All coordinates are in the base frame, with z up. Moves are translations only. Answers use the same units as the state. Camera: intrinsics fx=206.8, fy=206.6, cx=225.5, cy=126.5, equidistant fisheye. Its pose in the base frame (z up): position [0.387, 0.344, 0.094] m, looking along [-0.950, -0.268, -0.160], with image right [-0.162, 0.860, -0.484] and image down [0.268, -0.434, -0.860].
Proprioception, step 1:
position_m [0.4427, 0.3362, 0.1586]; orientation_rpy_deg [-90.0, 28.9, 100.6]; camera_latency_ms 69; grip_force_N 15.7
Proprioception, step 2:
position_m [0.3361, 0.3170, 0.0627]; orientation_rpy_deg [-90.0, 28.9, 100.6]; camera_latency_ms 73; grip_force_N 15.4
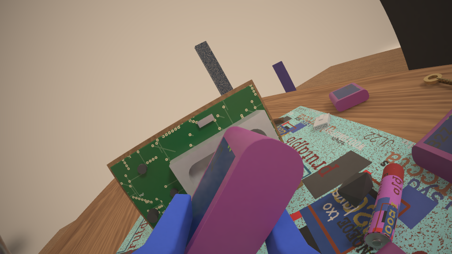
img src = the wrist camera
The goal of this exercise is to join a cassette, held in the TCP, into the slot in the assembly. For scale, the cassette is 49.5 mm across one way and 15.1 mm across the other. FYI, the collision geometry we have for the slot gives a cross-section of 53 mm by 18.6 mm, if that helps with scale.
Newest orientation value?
[-90.0, 28.9, 100.6]

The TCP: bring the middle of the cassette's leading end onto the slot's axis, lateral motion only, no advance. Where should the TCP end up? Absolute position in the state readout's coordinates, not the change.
[0.3329, 0.3246, 0.0602]
